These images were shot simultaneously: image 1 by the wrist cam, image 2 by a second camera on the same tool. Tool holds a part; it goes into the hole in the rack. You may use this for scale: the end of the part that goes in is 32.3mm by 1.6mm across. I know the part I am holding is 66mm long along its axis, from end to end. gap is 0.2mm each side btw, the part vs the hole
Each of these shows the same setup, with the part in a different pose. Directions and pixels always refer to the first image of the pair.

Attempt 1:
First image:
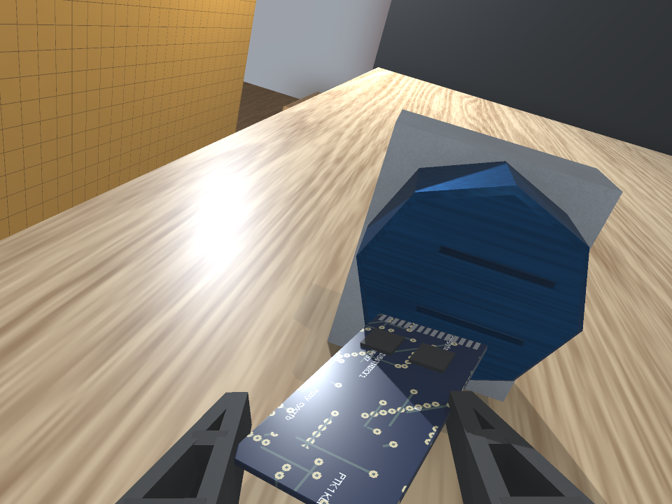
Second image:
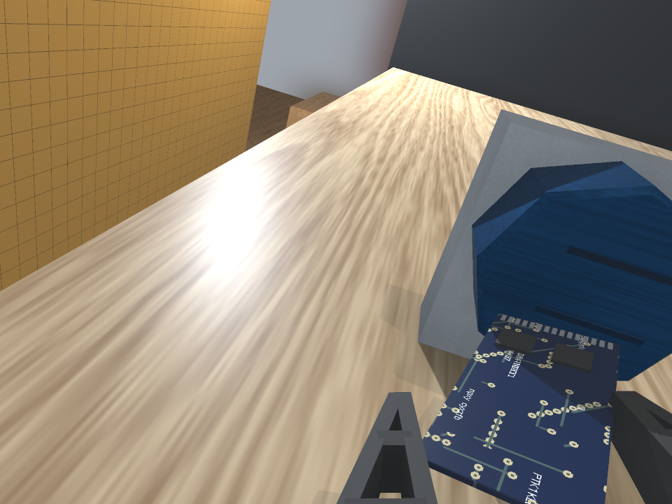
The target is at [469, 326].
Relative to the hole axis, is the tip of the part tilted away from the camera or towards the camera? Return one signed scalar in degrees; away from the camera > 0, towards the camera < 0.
+6
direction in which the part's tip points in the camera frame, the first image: [0.52, -0.31, 0.80]

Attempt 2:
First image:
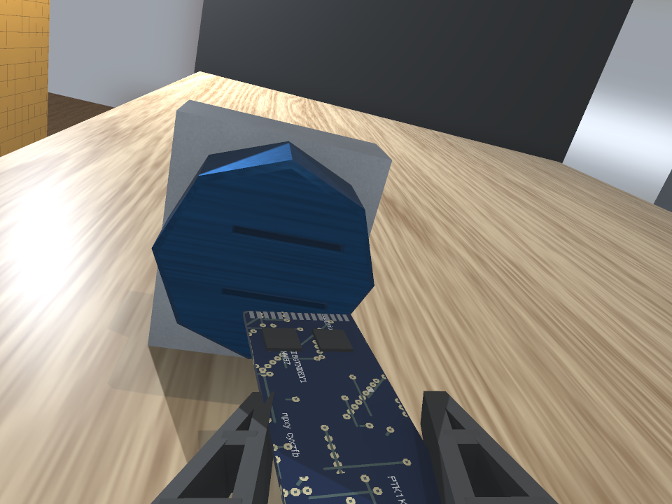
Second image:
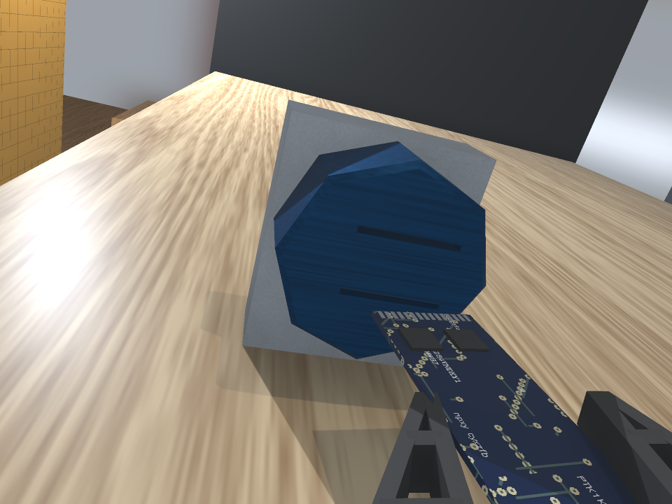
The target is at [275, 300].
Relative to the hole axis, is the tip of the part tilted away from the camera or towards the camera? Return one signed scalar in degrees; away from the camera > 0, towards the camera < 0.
-2
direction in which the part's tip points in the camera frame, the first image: [-0.28, -0.43, 0.86]

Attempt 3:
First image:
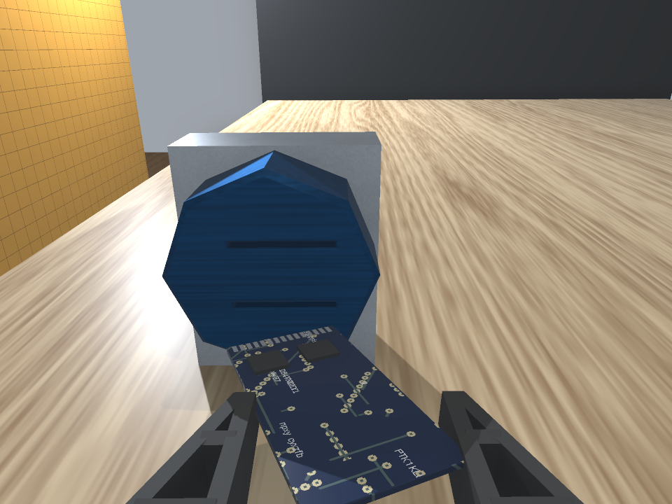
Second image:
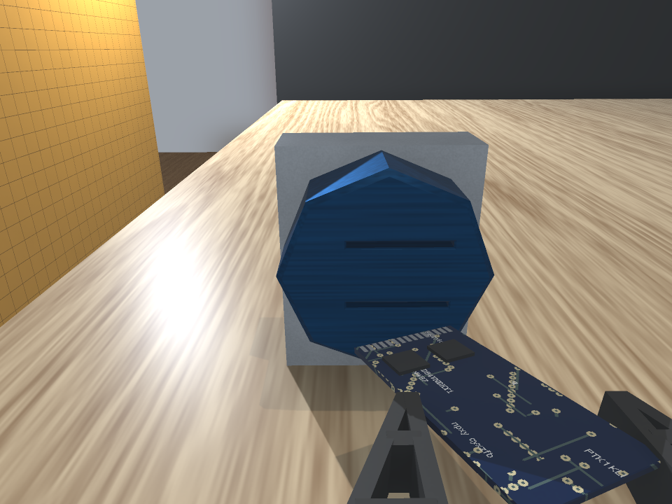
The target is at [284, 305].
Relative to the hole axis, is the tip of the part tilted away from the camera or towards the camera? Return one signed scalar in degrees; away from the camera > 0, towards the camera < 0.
+13
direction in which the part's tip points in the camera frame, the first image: [-0.39, -0.23, 0.89]

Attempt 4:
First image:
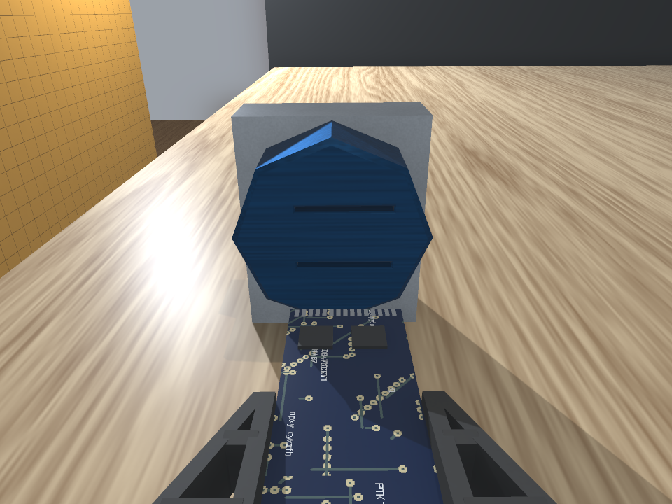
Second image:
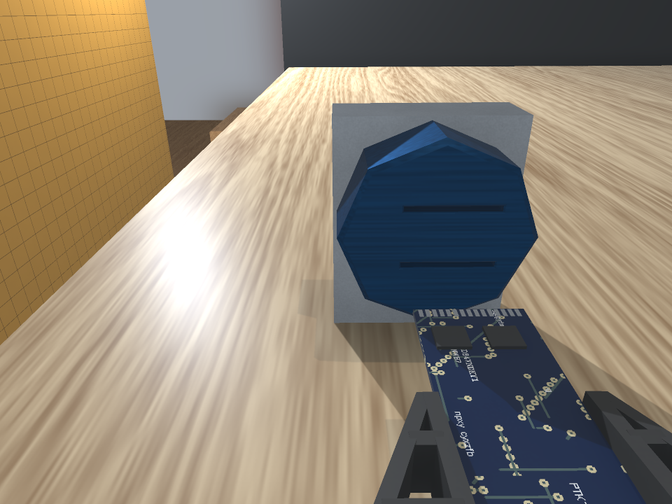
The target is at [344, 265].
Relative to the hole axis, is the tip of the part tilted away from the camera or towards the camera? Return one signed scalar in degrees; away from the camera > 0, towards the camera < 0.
0
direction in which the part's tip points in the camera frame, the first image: [0.00, -0.45, 0.89]

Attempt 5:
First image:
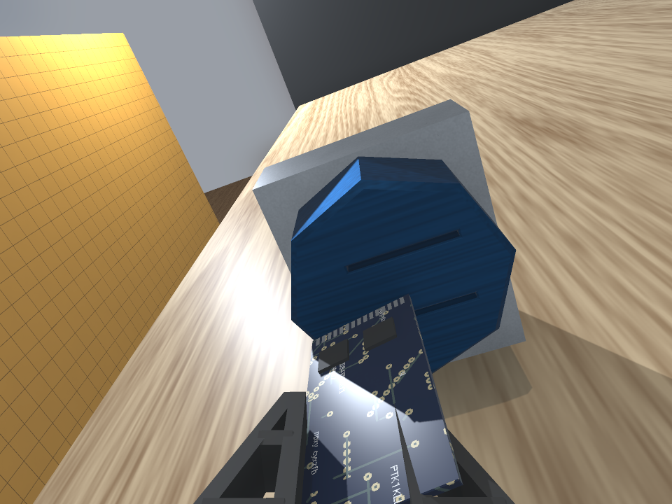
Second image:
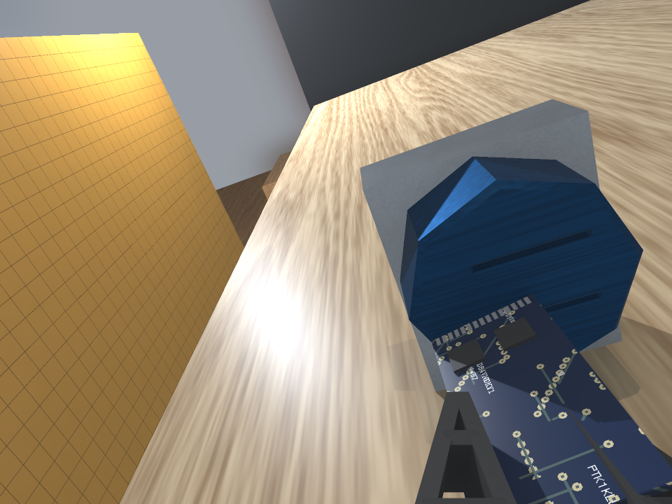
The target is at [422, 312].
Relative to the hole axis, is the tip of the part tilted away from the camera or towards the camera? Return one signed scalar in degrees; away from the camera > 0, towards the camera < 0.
+3
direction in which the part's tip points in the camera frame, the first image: [0.01, -0.38, 0.93]
